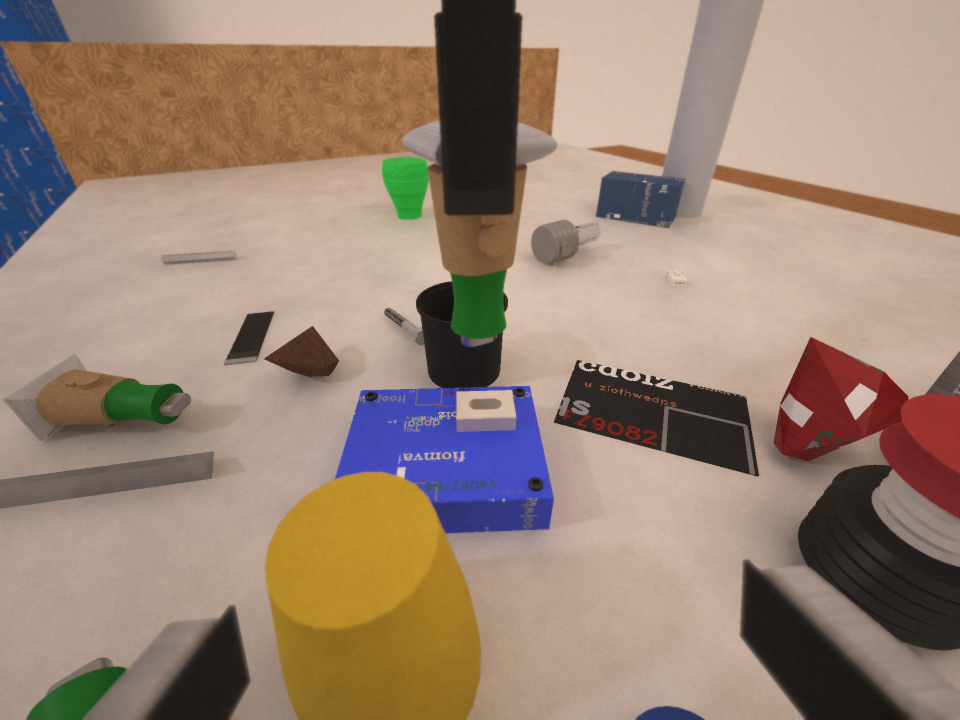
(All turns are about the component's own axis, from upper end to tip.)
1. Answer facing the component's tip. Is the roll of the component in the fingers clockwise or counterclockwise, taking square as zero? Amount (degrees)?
24° clockwise

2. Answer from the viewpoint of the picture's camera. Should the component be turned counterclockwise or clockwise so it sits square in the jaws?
clockwise
